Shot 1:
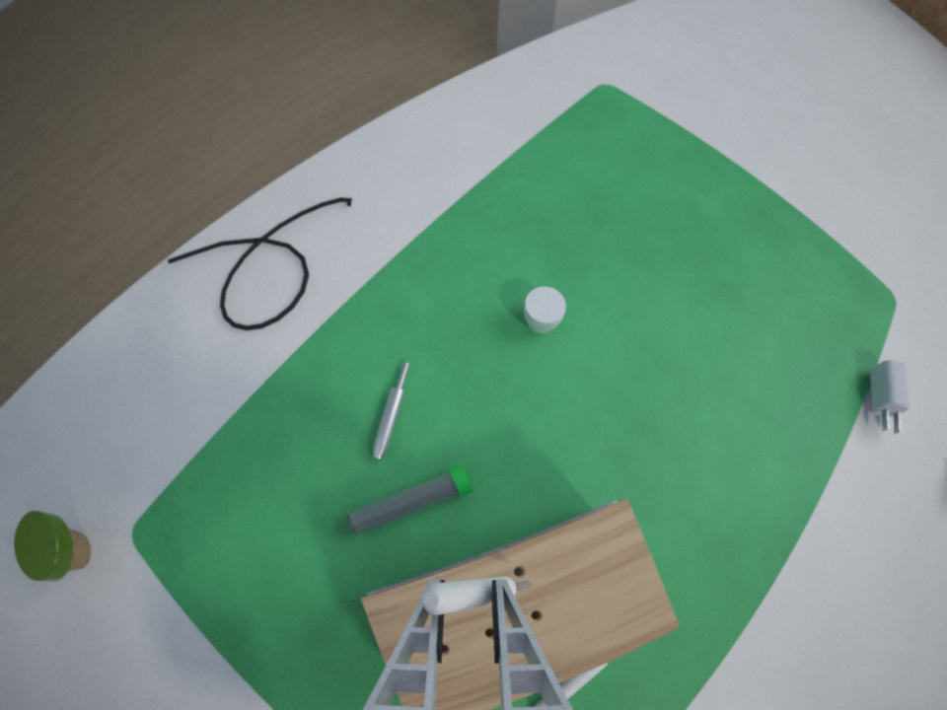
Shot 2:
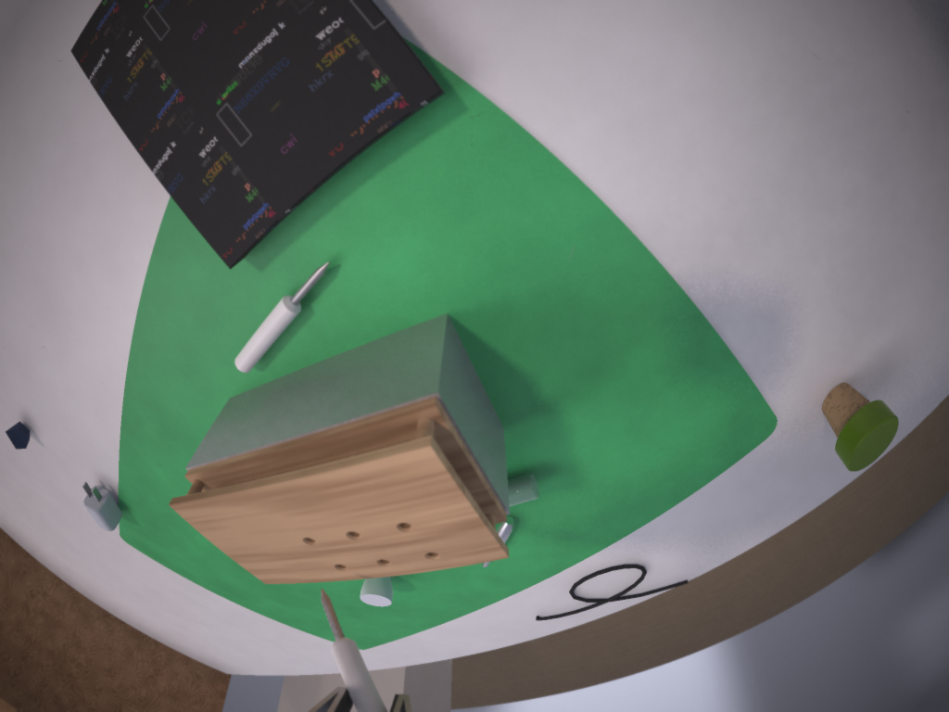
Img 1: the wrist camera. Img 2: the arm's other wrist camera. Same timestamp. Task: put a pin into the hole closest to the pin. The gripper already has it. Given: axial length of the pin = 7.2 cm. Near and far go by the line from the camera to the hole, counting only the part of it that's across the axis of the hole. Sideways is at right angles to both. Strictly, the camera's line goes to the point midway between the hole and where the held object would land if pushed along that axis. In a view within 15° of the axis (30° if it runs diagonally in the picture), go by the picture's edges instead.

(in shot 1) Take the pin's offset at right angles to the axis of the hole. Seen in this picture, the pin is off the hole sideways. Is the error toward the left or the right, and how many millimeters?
Toward the right, 4 mm
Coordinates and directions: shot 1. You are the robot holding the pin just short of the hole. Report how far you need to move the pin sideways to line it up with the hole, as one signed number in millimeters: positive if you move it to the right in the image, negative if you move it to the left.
-4 mm
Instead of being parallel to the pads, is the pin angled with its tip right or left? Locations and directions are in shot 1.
Right
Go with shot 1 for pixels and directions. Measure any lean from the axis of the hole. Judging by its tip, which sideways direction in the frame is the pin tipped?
Right
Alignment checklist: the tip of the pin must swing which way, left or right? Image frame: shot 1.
left
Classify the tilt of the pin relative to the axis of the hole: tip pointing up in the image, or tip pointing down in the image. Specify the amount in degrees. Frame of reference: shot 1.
0 deg
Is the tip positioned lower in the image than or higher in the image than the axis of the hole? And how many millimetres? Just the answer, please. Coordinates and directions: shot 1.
Lower, 5 mm
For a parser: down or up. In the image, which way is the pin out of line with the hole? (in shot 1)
down
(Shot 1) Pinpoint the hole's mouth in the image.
(518, 571)
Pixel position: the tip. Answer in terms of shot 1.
(532, 583)
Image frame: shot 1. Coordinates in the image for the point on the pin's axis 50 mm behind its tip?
(469, 594)
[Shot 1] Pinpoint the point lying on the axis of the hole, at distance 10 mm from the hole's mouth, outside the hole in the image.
(520, 572)
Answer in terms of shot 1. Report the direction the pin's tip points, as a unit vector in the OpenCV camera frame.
[0.48, 0.32, 0.82]
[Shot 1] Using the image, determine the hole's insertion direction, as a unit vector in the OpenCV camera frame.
[-0.01, 0.37, 0.93]
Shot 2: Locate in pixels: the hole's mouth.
(341, 567)
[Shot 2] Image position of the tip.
(321, 588)
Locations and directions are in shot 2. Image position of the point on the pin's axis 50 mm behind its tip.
(370, 706)
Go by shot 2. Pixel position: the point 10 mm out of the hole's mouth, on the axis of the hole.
(336, 589)
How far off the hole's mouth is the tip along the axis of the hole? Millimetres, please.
13 mm
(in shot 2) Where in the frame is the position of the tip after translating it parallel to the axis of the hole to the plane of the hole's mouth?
(328, 561)
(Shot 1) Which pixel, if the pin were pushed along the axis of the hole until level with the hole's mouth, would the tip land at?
(528, 582)
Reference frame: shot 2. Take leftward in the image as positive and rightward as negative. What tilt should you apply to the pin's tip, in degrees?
-27°
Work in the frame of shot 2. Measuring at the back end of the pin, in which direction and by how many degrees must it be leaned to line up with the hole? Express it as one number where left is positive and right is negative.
+27°
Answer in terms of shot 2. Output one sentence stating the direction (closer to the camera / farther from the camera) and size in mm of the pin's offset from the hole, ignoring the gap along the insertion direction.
The pin is 3 mm closer to the camera.
